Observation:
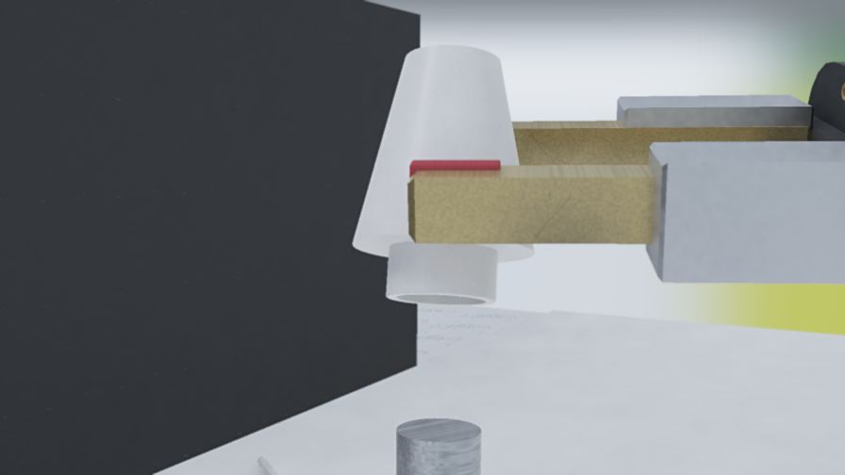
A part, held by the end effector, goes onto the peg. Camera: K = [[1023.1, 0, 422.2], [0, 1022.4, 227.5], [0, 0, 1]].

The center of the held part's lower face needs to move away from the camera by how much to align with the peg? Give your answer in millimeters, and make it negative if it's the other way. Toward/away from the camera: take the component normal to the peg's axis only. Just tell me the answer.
-8

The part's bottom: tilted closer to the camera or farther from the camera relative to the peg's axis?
Closer

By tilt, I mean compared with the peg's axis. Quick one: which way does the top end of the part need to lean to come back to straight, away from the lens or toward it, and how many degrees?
Toward the lens, 14.8°
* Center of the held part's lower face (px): (441, 299)
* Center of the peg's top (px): (438, 429)
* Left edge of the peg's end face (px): (396, 428)
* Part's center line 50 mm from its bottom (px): (450, 118)
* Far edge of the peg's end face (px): (439, 418)
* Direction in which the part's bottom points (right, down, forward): [-0.05, 0.98, -0.17]
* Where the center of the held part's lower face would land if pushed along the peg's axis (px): (439, 421)
